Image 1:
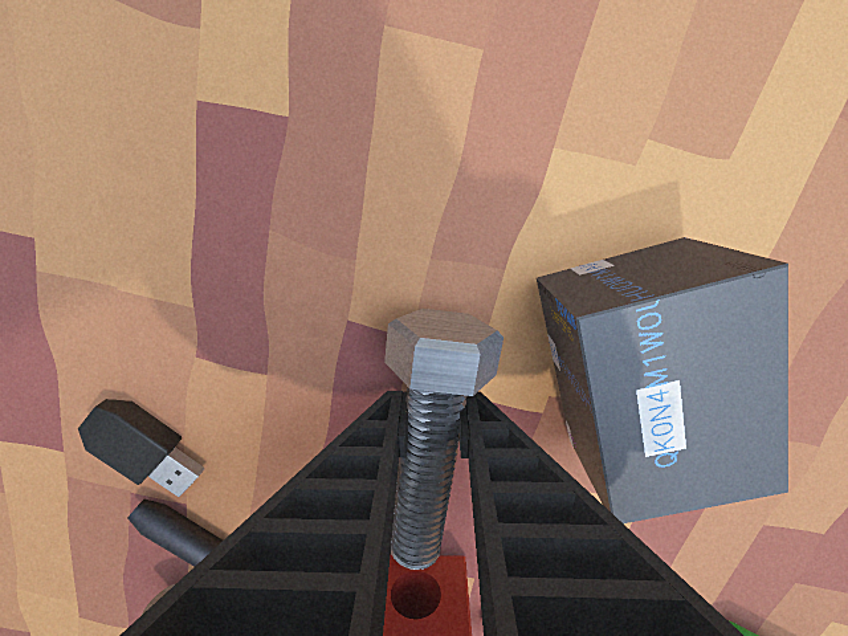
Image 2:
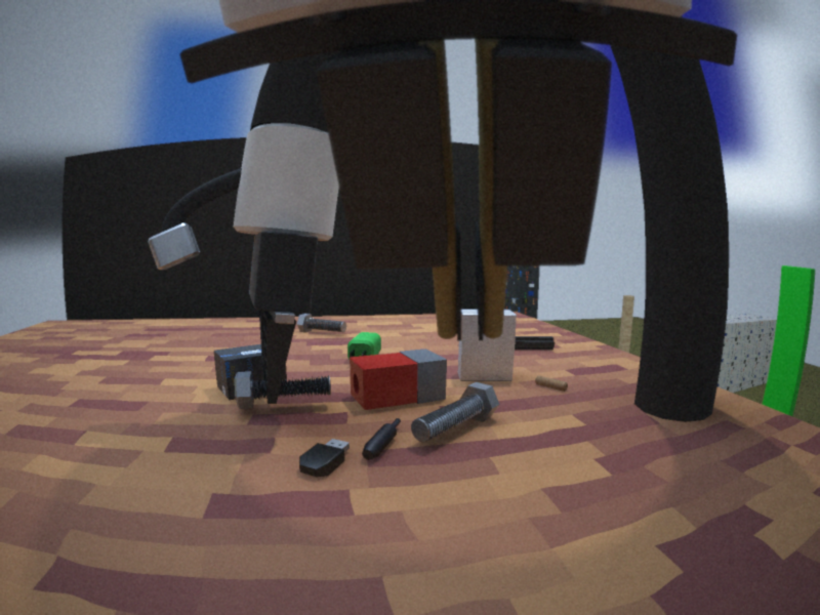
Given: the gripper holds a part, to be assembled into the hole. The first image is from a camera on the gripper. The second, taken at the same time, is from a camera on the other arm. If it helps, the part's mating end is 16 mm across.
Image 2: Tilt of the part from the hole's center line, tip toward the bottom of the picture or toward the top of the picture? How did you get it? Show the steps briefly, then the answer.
Tip at [330, 385]
50 mm back along its center line: [265, 389]
If it were straight, that would be at [266, 391]
The difference has a component of 2.3 px toward the top of the picture
At about 1.32 px/mm, that's 2.3 / 1.32 = 1.7 mm
Its tail end leans asin(1.7 / 50) = 2° that way, so its tip points toward the bottom of the picture
Answer: down

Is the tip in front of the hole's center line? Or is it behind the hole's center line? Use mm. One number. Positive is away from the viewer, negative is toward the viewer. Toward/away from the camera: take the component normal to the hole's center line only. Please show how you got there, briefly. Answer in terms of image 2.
Image 2: tip at [330, 385], hole at [355, 383]
Image 1: tip at [414, 547], hole at [415, 593]
Let g be the gap along the axis, d the offset away from image 2's camera, and s the offset downward in image 2
s ≈ -1.1 mm
In image 2 it looks 20.2 mm out along the axis: 0.96 g + 0.27 d = 20.2
In image 1 it looks -0.1 mm across the axis (right is positive): 0.96 d - 0.28 s = -0.1
Solving: g = 21.2 mm, d = -0.4 mm
Answer: -0.4

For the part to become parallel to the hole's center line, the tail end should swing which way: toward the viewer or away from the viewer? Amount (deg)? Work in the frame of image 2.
toward, 7°
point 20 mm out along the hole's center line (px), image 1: [414, 547]
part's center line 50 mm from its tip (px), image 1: [435, 405]
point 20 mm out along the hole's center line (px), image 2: [331, 386]
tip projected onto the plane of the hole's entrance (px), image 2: [355, 382]
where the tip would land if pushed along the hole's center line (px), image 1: [415, 597]

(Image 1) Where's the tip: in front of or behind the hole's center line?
in front

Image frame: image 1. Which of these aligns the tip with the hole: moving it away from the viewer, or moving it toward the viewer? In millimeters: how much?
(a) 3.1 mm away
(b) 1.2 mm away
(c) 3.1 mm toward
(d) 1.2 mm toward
b
